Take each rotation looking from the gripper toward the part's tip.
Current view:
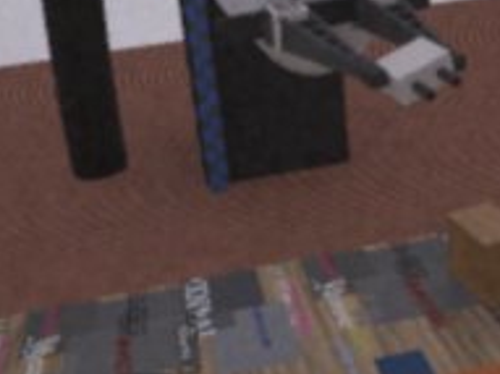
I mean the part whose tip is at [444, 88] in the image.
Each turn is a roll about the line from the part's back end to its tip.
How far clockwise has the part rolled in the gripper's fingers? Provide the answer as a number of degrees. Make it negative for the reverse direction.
17
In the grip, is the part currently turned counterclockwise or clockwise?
Clockwise
